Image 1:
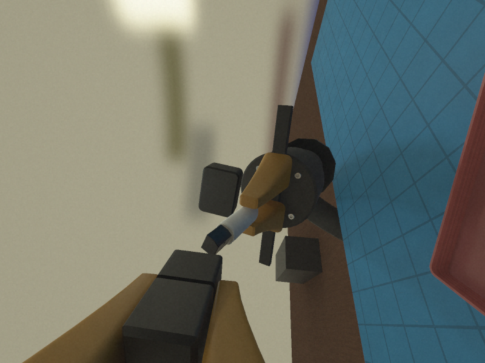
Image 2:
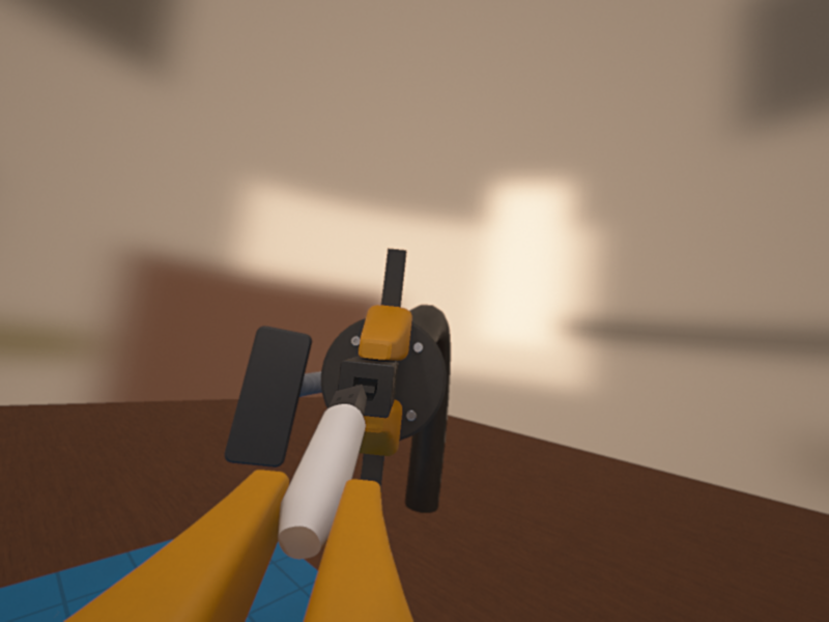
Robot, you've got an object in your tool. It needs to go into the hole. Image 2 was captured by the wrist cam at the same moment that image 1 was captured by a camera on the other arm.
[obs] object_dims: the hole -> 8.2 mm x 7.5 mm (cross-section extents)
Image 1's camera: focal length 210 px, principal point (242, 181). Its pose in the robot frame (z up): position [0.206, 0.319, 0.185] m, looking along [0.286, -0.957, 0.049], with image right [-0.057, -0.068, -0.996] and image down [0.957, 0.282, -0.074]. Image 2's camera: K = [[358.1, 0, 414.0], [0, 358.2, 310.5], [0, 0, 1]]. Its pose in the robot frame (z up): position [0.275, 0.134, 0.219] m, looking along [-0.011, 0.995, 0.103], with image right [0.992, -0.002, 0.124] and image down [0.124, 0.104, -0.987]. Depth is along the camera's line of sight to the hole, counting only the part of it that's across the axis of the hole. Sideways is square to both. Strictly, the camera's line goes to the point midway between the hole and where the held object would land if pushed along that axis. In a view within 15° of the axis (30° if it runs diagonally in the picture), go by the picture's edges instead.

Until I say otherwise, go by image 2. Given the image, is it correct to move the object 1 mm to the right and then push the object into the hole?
No. Swing the object's rear end 21 degrees toward the top of the picture, pivoting on its tip. Roll it 22 degrees clockwise, as seen from its rear end. Then make that move, and guide it straight in.
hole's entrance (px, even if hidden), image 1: (197, 272)
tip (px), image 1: (209, 246)
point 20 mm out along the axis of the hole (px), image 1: (210, 242)
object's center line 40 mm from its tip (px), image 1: (248, 214)
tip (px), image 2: (353, 398)
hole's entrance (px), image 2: (364, 389)
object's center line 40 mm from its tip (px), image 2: (312, 508)
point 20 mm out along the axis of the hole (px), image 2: (354, 399)
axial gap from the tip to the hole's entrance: 15 mm
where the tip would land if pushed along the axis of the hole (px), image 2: (360, 390)
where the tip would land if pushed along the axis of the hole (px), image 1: (199, 270)
